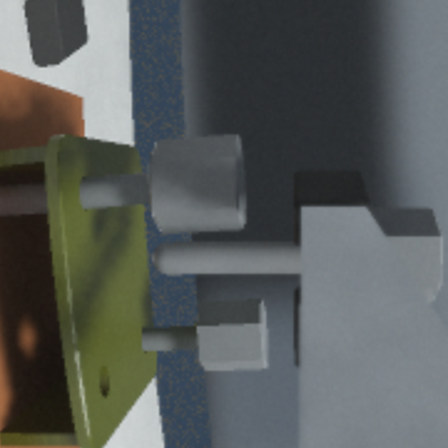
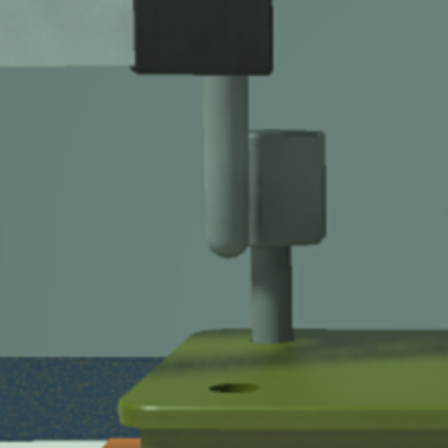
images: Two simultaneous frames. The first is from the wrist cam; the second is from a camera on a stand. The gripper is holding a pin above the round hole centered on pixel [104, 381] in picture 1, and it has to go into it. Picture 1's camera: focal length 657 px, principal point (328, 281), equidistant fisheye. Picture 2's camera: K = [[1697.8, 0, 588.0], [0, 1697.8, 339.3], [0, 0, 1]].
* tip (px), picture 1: (152, 258)
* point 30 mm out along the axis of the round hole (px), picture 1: (240, 376)
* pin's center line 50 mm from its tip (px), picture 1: (404, 256)
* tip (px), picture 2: (228, 258)
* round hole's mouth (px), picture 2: (235, 388)
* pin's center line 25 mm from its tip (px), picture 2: (226, 89)
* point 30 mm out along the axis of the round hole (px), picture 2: (230, 166)
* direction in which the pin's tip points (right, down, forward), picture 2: [-0.03, 0.98, 0.21]
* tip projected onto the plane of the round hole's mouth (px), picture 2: (230, 354)
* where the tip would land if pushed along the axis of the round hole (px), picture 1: (83, 262)
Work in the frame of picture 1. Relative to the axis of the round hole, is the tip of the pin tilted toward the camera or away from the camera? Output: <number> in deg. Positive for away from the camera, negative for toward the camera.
-1.5
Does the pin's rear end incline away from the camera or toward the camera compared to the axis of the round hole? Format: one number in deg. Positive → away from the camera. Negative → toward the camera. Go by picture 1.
+1.5
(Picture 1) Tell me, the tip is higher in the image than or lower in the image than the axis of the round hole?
higher
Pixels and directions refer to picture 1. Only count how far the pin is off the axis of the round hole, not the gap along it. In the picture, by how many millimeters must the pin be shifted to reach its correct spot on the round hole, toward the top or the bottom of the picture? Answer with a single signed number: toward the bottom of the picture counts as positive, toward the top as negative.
+25 mm
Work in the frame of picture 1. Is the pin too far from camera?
No
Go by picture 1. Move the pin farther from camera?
Yes
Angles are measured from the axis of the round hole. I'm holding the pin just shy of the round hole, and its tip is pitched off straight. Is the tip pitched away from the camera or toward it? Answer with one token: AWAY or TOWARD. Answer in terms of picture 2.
AWAY
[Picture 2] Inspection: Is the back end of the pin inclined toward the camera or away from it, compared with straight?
The back end is inclined 3.0° toward the camera.
